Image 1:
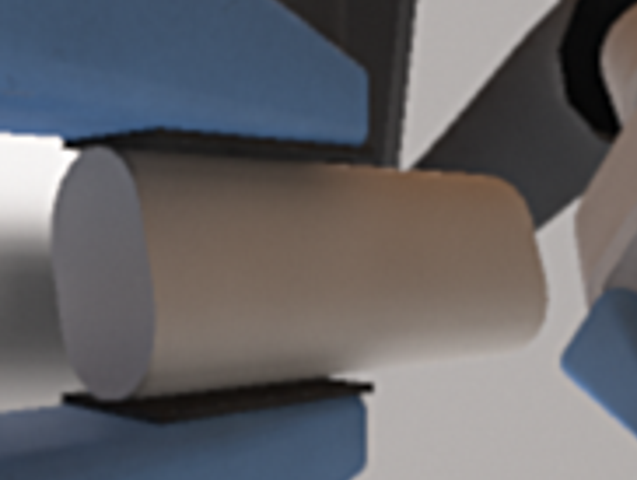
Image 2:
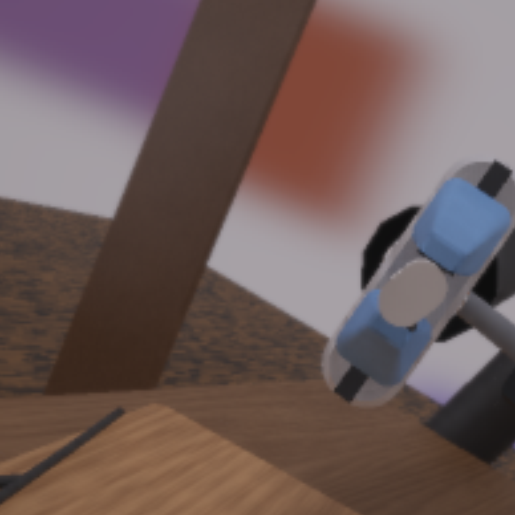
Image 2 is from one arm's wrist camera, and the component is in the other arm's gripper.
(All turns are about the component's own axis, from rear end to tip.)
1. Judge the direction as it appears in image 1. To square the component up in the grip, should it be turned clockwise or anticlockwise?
clockwise
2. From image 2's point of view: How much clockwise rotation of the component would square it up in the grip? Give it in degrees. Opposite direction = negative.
-16.2
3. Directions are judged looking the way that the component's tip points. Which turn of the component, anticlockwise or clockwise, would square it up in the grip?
clockwise
